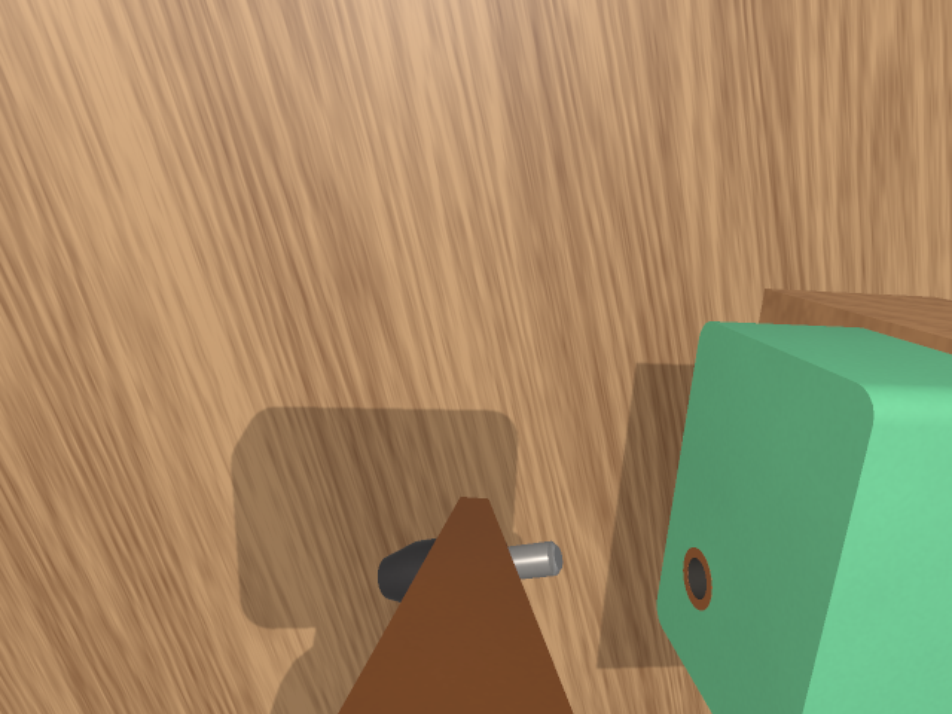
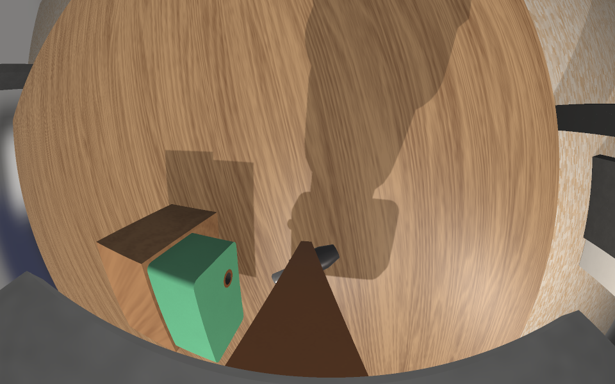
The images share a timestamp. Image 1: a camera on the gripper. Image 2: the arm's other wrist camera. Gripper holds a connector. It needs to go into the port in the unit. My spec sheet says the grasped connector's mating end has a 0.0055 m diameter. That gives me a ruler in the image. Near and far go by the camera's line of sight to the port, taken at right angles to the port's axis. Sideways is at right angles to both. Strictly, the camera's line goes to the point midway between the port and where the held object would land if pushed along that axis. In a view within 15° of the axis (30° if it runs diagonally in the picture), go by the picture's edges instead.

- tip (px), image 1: (558, 557)
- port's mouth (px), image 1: (697, 578)
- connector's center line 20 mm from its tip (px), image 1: (452, 570)
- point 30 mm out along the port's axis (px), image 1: (510, 580)
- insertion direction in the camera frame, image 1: [0.99, 0.03, 0.12]
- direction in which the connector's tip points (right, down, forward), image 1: [0.89, -0.24, -0.39]
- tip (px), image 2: (273, 279)
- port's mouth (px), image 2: (228, 278)
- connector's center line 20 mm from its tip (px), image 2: (311, 263)
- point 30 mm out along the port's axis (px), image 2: (288, 291)
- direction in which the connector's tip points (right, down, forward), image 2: [-0.90, 0.39, -0.17]
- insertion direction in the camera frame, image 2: [-0.98, -0.10, 0.15]
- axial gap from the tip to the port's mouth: 21 mm
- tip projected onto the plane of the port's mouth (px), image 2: (233, 271)
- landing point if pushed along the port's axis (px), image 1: (679, 556)
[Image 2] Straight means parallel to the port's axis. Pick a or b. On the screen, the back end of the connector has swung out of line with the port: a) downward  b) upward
b
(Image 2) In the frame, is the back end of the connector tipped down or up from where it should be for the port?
up
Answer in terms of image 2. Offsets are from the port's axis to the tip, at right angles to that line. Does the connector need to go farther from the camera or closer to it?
Closer to the camera, by 5 mm.
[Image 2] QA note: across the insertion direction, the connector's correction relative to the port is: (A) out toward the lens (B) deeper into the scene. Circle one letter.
A
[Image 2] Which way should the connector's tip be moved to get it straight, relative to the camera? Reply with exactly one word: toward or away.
away
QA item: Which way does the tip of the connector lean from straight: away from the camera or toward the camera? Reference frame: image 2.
The tip leans 4° toward the camera.
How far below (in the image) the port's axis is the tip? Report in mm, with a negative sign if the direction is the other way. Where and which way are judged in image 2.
-4
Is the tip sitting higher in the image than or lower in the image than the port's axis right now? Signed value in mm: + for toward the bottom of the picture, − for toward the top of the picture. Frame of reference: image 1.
-3
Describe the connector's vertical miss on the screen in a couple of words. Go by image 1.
Too far up
